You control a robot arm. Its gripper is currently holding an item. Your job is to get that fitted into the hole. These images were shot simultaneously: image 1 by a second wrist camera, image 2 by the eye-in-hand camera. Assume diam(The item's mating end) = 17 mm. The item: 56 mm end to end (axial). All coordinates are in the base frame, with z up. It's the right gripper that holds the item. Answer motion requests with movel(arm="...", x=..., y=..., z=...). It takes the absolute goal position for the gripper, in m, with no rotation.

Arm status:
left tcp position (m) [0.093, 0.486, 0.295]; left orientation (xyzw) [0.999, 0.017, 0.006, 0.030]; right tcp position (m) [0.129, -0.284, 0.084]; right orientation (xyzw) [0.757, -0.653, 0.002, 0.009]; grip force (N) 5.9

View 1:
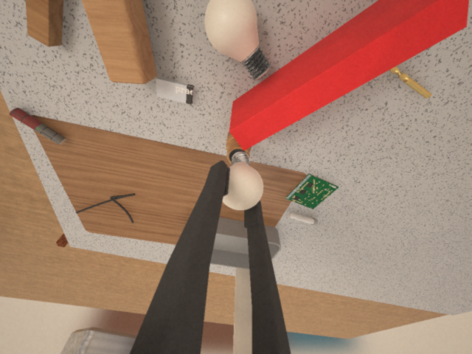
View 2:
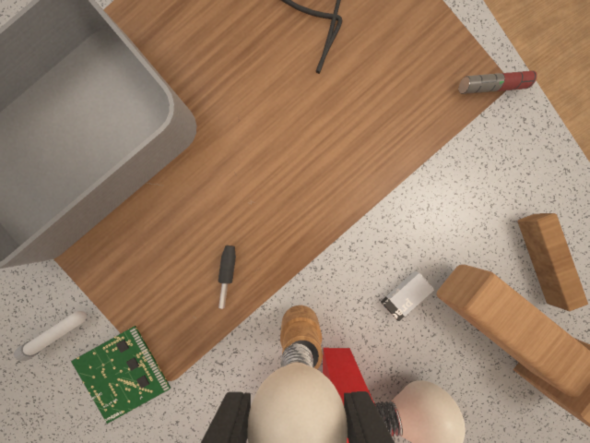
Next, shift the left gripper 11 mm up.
movel(arm="left", x=0.093, y=0.486, z=0.306)
